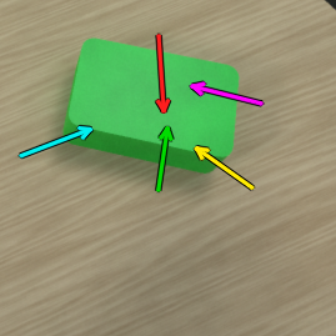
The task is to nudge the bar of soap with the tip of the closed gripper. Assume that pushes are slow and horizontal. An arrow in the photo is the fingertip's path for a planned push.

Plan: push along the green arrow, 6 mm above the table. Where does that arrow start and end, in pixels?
From (158, 190) to (167, 128)

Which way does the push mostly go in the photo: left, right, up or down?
up

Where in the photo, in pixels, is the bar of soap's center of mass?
(148, 105)

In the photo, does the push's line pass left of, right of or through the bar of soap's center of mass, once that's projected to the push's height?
Right of it

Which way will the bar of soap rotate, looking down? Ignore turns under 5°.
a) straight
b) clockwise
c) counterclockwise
c
